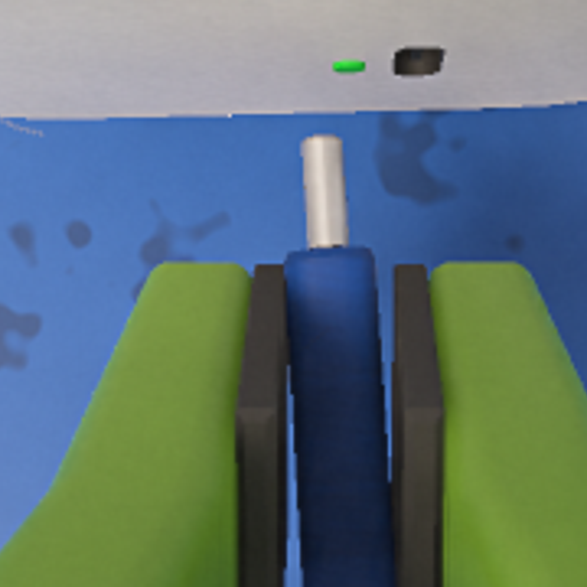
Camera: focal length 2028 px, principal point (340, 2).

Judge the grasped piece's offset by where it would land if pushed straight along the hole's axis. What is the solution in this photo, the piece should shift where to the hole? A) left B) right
B

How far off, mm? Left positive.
6 mm

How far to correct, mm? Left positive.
-6 mm

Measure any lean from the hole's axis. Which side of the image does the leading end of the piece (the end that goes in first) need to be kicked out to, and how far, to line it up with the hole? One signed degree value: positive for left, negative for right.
-2°

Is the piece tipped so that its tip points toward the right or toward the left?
Its tip points toward the left.

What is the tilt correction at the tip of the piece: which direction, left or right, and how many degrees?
Right, 2°
